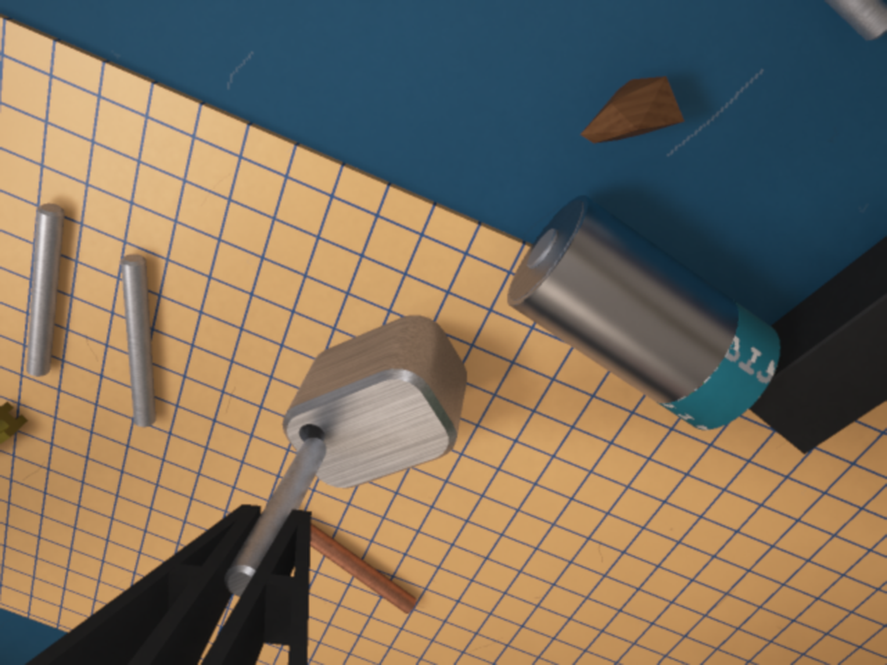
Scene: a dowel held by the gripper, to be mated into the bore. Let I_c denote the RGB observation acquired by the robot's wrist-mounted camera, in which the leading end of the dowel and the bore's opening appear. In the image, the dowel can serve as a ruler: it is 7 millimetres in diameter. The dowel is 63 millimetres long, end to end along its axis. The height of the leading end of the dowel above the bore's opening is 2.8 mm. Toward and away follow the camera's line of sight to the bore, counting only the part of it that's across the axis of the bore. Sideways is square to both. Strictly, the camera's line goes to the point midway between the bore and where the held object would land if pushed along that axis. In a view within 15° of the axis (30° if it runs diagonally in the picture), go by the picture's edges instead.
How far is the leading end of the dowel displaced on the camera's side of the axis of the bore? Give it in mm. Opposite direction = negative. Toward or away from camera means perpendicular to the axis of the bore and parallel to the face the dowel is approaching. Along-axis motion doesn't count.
-1

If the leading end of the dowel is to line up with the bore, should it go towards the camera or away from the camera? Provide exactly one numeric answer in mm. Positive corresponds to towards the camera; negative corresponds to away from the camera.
1

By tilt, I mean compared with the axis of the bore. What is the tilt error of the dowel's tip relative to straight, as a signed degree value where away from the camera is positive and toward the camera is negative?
+16°
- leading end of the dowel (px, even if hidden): [314, 448]
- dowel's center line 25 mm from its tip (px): [291, 490]
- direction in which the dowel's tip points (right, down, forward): [0.05, -0.23, 0.97]
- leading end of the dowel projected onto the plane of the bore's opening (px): [317, 441]
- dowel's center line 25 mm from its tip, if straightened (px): [285, 513]
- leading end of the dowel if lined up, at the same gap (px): [308, 441]
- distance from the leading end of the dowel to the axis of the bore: 3 mm
